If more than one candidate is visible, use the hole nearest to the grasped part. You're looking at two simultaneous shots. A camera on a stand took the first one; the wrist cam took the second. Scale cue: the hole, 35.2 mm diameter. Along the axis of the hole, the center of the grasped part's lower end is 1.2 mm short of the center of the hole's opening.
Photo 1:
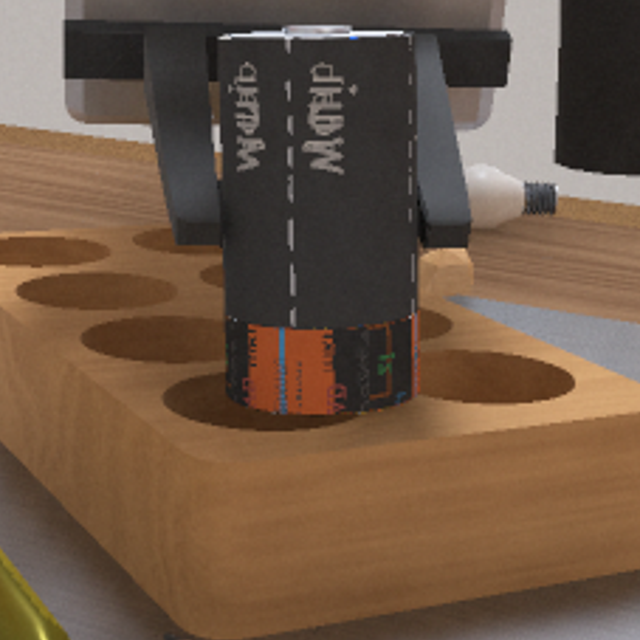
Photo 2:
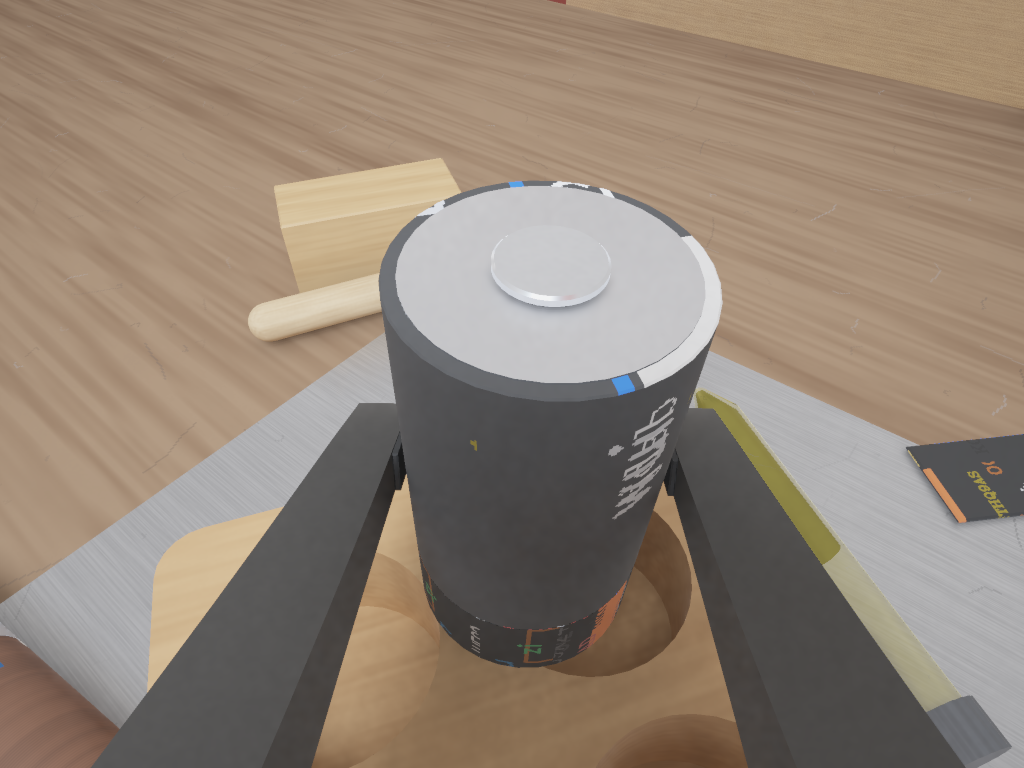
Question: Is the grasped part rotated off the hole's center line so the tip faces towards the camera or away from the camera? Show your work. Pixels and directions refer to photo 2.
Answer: If it were straight, the grasped part would be seen about 30° from end-on
It's seen about 27° from end-on
Its upper end leans 30 - 27 = 3° towards the camera, so its tip points away from the camera
Final answer: Away
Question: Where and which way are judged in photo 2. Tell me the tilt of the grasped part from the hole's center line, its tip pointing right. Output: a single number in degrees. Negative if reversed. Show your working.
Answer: Tip at (523, 565)
50 mm back along its center line: (543, 350)
If it were straight, that would be at (523, 333)
The difference has a component of 21.6 px right
At about 9.07 px/mm, that's 21.6 / 9.07 = 2.4 mm
Its upper end leans asin(2.4 / 50) = 3° that way, so its tip points left
Final answer: -3
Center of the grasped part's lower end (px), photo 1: (322, 392)
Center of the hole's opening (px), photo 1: (265, 399)
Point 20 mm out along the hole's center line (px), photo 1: (269, 284)
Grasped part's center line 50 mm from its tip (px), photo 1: (318, 99)
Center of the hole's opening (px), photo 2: (583, 569)
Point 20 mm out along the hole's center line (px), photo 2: (591, 497)
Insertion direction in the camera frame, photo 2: [0.02, 0.71, 0.71]
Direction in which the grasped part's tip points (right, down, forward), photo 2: [-0.03, 0.67, 0.74]
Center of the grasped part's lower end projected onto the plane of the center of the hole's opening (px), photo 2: (523, 569)
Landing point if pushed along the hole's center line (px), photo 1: (322, 398)
